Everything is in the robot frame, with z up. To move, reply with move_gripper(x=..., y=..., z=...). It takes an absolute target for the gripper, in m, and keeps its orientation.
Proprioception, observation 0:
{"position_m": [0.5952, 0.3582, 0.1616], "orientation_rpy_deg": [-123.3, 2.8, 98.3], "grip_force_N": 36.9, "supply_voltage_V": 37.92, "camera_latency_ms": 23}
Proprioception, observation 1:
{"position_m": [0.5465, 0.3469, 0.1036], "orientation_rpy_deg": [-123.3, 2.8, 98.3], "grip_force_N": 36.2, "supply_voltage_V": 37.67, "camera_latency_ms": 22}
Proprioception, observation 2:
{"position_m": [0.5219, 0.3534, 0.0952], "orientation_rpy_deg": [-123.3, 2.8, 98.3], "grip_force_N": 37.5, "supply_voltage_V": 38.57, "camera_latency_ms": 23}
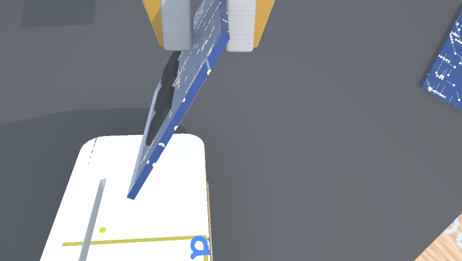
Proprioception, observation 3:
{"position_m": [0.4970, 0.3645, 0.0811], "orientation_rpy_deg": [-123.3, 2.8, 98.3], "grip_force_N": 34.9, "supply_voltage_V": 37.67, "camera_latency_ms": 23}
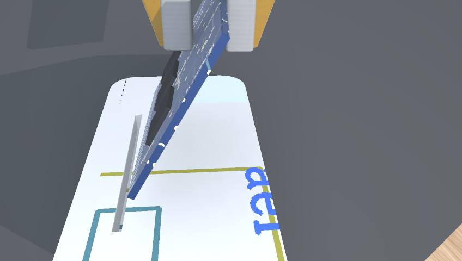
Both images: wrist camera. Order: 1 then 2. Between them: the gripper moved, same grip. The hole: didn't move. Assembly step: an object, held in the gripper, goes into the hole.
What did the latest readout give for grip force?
34.9 N

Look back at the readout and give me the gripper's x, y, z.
[0.4970, 0.3645, 0.0811]

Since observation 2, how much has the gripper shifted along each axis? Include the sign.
[-0.0249, 0.0111, -0.0141]
